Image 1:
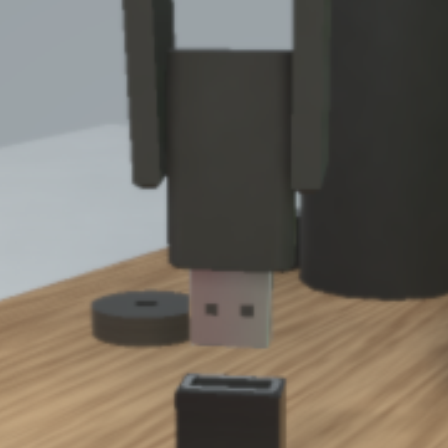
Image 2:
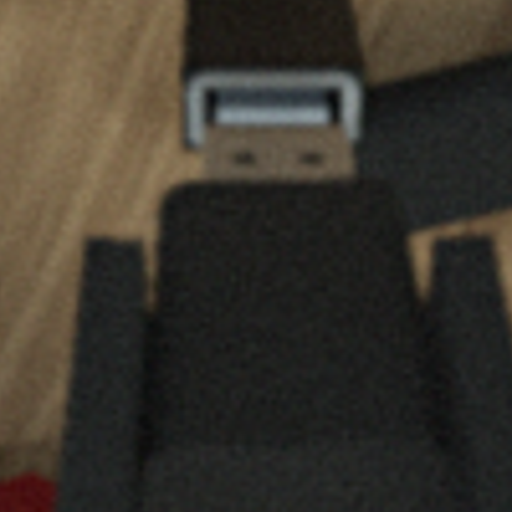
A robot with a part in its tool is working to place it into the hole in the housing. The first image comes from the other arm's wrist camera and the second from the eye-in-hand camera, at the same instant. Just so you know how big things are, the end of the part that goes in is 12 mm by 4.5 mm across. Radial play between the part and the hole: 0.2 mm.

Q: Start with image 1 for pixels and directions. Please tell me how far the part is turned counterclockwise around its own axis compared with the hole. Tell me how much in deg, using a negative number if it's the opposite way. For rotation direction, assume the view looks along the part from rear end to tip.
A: 0
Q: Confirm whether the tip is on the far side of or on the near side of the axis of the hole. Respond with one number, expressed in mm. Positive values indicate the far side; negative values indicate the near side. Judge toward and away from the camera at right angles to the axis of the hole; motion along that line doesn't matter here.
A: -0.1
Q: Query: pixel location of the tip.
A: (231, 343)
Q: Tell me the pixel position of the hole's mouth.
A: (231, 383)
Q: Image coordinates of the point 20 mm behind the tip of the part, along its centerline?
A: (231, 211)
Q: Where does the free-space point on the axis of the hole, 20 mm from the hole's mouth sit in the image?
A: (231, 254)
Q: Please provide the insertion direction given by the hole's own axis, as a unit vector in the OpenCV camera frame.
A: [-0.01, 0.95, 0.30]
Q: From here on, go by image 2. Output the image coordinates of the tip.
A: (274, 148)
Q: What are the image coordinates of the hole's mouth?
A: (272, 112)
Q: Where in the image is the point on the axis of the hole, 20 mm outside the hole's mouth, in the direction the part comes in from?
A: (280, 235)
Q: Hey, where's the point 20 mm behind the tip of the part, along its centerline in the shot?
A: (283, 284)
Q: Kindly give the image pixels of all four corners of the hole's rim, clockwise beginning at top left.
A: (201, 87), (344, 87), (342, 135), (202, 136)
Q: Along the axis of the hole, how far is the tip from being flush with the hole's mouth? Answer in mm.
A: 6.4 mm
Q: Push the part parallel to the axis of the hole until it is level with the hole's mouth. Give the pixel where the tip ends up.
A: (272, 112)
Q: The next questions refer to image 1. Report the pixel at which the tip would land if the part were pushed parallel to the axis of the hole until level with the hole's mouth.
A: (231, 383)
